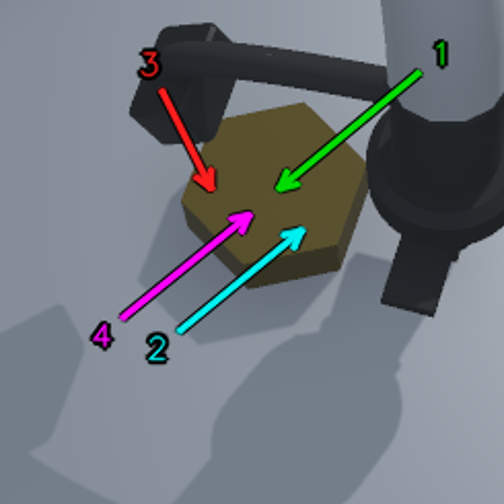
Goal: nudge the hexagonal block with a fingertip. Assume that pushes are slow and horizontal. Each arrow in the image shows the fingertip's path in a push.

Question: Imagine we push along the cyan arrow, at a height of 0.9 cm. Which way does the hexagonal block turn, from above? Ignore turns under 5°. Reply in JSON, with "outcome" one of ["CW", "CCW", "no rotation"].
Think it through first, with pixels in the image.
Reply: The push goes from (179, 330) to (301, 230).
In the image, it goes mostly right.
The center of mass is at (276, 195). Projected to the push's height, it's at (277, 199).
The push's line passes below the center of mass.
Pushing right, below the center of mass, turns it counterclockwise.
Answer: {"outcome": "CCW"}
